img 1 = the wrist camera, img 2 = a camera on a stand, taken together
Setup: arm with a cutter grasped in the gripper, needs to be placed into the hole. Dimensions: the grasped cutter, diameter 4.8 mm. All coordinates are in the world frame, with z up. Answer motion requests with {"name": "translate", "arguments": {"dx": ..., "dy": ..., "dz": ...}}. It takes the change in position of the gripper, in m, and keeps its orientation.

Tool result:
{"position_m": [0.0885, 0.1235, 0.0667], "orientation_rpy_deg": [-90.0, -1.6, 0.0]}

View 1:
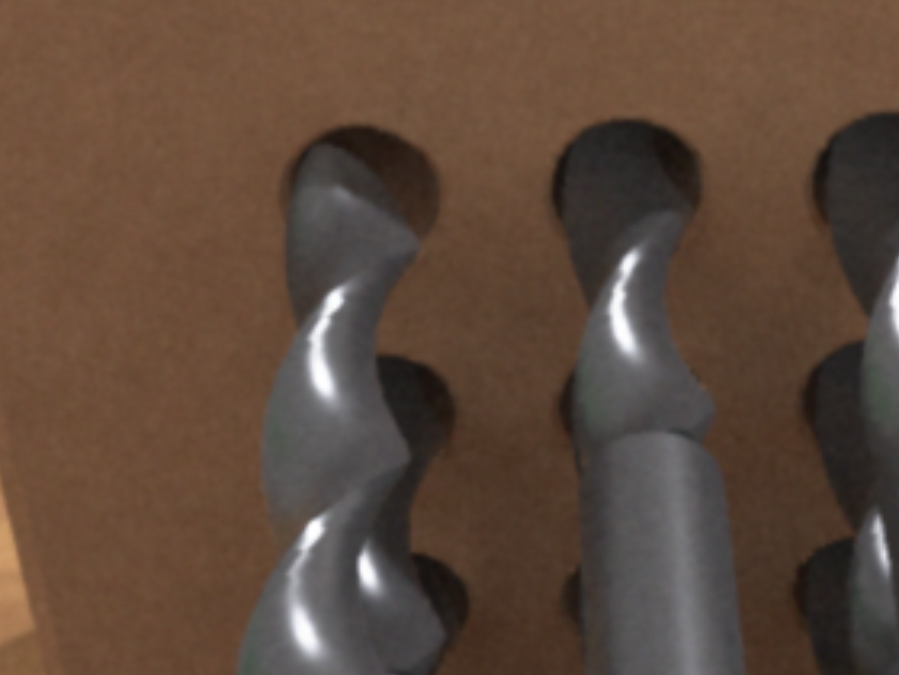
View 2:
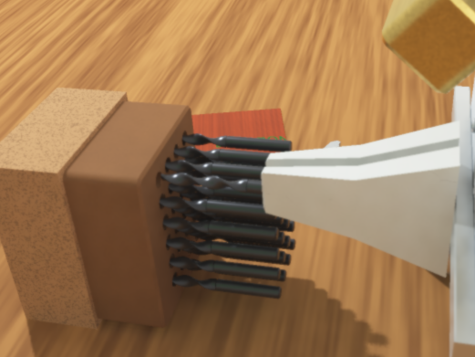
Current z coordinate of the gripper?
0.0667
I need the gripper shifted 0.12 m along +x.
{"name": "translate", "arguments": {"dx": 0.1200, "dy": 0.0000, "dz": 0.0000}}
